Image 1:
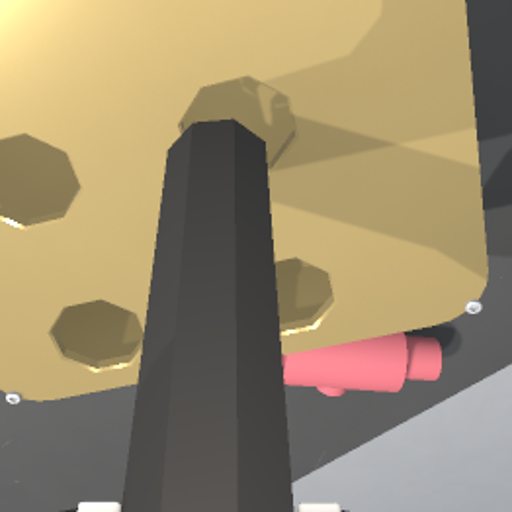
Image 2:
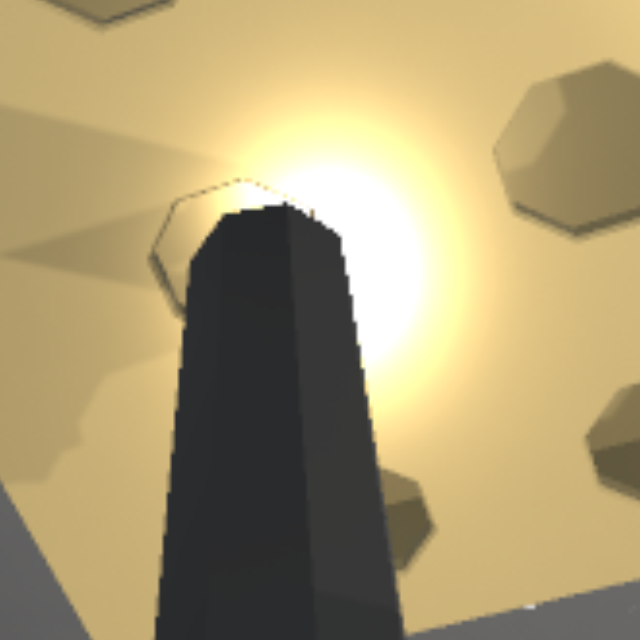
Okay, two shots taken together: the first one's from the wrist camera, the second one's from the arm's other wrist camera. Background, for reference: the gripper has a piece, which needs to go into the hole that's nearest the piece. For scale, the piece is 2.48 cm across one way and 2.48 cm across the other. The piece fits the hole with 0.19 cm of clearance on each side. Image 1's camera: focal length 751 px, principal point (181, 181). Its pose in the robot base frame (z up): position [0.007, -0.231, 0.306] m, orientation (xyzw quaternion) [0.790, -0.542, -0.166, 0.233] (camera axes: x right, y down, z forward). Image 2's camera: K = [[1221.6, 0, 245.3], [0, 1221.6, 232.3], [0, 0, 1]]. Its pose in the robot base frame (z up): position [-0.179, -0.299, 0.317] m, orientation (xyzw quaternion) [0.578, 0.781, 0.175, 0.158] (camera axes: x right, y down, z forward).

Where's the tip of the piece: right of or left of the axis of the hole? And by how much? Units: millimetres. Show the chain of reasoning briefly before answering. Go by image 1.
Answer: Tip at (218, 162), hole at (238, 131)
Gap along the axis ≈ 10.6 mm
Pushed straight in, it lands at (217, 141)
Its miss has a component of 22.4 px left
Scale that way ≈ 3.76 px/mm
Offset = 22.4 / 3.76 = 6.0 mm
Final answer: 6.0 mm left
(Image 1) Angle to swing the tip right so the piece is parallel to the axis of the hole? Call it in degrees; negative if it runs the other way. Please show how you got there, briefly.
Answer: Tip at (218, 162)
50 mm back along its center line: (215, 297)
If it were straight, that would be at (226, 295)
The difference has a component of 11.3 px left
At about 4.99 px/mm, that's 11.3 / 4.99 = 2.3 mm
Its rear end leans asin(2.3 / 50) = 3° that way, so its tip points right
Final answer: -3
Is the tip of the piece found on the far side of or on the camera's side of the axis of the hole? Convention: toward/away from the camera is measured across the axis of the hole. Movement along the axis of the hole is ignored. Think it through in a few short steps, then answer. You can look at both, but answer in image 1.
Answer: Image 1: tip at (218, 162), hole at (238, 131)
Image 2: tip at (270, 275), hole at (241, 263)
Let g be the gap along the axis, d the offset away from image 1's camera, and s the offset to the right in image 1
s ≈ -6.0 mm
In image 1 it looks 7.5 mm out along the axis: 0.49 g + 0.87 d + 0.03 s = 7.5
In image 2 it looks 1.4 mm out along the axis: 0.48 g - 0.84 d + 0.24 s = 1.4
Solving: g = 10.8 mm, d = 2.8 mm
Final answer: far side
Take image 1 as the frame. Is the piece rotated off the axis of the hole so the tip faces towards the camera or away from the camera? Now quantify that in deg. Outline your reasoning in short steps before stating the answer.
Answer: If it were straight, the piece would be seen about 32° from end-on
It's seen about 33° from end-on
Its rear end leans 33 - 32 = 1° away from the camera, so its tip points towards the camera
Final answer: 1° towards
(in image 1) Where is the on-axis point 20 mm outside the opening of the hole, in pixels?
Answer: (243, 171)
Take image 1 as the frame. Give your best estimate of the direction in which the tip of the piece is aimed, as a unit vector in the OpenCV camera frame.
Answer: [0.05, -0.56, 0.83]
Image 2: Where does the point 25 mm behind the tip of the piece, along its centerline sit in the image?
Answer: (273, 356)
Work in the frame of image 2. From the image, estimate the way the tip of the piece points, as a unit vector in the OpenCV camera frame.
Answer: [0.00, -0.44, 0.90]
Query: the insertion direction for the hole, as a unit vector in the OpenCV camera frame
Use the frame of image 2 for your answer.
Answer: [0.04, -0.46, 0.89]
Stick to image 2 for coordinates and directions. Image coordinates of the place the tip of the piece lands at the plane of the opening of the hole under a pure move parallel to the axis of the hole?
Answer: (272, 244)
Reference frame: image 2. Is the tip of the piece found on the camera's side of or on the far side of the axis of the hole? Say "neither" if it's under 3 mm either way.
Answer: camera's side
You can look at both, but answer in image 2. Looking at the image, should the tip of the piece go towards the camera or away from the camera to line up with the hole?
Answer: away
